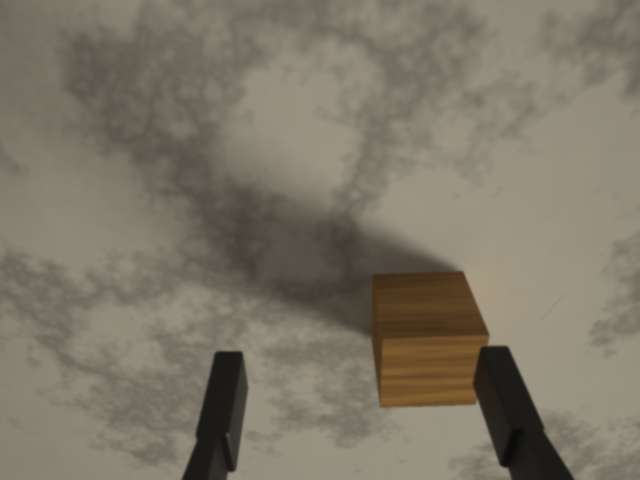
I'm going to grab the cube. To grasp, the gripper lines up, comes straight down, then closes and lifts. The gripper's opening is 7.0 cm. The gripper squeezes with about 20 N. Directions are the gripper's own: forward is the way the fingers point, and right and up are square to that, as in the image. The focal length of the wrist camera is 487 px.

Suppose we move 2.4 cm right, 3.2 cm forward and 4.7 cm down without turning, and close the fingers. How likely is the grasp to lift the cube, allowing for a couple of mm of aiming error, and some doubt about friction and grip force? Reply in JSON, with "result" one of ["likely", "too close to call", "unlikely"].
{"result": "unlikely"}

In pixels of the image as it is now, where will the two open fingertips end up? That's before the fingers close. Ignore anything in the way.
(327, 388) and (497, 384)

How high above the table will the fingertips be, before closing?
1.5 cm

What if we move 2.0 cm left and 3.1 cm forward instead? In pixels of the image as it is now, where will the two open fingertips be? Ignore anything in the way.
(202, 304) and (397, 300)

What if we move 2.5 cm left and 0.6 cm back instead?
(158, 386) and (394, 381)

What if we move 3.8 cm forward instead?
(258, 291) and (447, 287)
